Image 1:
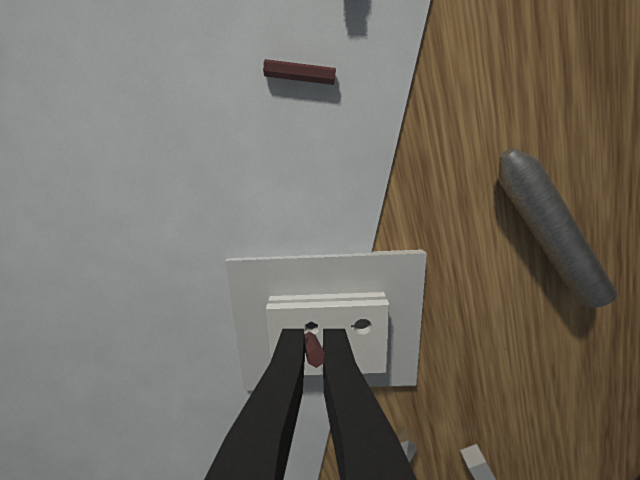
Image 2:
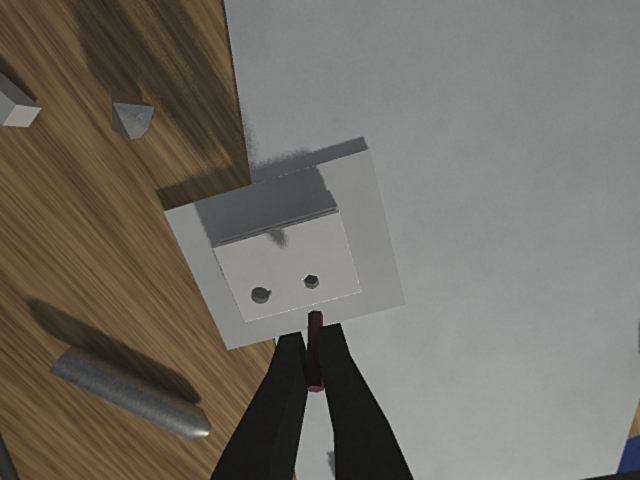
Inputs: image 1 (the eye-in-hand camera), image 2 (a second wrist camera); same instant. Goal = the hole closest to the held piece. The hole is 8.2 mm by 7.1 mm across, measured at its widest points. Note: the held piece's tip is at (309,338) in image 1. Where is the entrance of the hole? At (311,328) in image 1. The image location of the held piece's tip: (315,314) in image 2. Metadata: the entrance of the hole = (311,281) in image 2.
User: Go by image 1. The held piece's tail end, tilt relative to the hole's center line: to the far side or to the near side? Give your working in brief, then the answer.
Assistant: If it were straight, the held piece would be seen about 37° from end-on
It's seen about 13° from end-on
Its tail end leans 37 - 13 = 24° to the near side, so its tip points to the far side
Final answer: near side
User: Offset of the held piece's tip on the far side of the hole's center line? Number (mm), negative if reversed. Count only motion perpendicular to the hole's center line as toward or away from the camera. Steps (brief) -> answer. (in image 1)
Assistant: Image 1: tip at (309,338), hole at (311,328)
Image 2: tip at (315,314), hole at (311,281)
Let g be the gap along the axis, d the offset away from image 1's camera, and s the offset to the right in image 1
s ≈ -0.9 mm
In image 1 it looks 4.8 mm out along the axis: 0.57 g + 0.82 d = 4.8
In image 2 it looks 14.6 mm out along the axis: 0.44 g - 0.87 d + 0.23 s = 14.6
Solving: g = 19.0 mm, d = -7.4 mm
Final answer: -7.4
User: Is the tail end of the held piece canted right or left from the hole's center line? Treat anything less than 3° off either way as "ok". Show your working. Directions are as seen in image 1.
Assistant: Tip at (309,338)
30 mm back along its center line: (315,356)
If it were straight, that would be at (306,389)
The difference has a component of 7.4 px right
At about 2.7 px/mm, that's 7.4 / 2.7 = 2.7 mm
Its tail end leans asin(2.7 / 30) = 5° that way, so its tip points left
Final answer: right
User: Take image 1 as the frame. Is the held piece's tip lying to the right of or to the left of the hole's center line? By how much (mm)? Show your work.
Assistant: Tip at (309,338), hole at (311,328)
Gap along the axis ≈ 19.1 mm
Pushed straight in, it lands at (310,316)
Its miss has a component of 1.7 px left
Scale that way ≈ 1.87 px/mm
Offset = 1.7 / 1.87 = 0.9 mm
Final answer: 0.9 mm left
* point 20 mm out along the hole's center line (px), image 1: (310,353)
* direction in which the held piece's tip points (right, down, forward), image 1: [-0.11, 0.12, 0.99]
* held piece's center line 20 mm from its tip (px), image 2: (315,357)
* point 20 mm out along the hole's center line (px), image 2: (310,301)
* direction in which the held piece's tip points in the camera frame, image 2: [0.00, -0.68, 0.73]
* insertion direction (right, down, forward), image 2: [0.00, -0.30, 0.95]
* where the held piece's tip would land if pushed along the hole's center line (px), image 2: (315,294)
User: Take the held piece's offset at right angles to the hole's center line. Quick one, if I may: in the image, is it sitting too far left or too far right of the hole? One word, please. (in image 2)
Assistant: right
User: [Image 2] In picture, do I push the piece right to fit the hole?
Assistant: No
